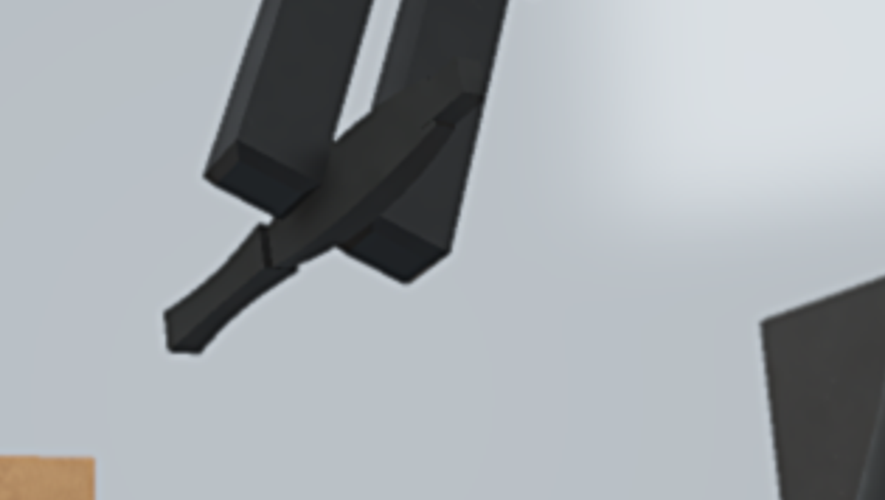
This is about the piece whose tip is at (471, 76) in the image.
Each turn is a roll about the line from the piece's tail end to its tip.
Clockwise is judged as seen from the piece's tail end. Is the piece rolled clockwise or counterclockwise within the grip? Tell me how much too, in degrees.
22.9° clockwise
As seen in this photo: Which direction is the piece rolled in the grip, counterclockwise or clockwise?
counterclockwise
